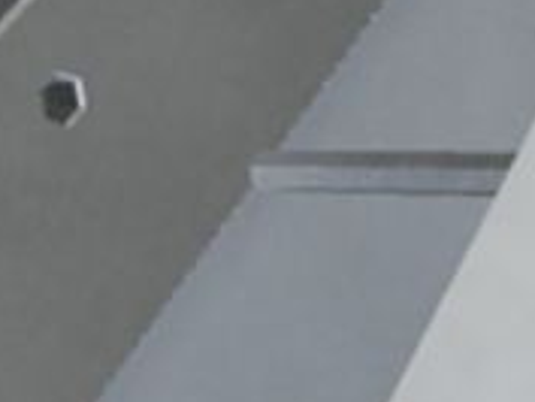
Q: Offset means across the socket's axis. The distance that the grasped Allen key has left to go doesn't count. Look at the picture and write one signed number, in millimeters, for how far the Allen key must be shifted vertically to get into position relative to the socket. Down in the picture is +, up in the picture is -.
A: -5.3 mm
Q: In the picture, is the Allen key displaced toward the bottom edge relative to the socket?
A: Yes
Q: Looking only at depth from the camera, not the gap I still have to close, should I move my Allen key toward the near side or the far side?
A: Toward the near side.
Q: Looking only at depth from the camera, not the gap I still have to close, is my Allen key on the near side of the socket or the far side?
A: It's on the far side.
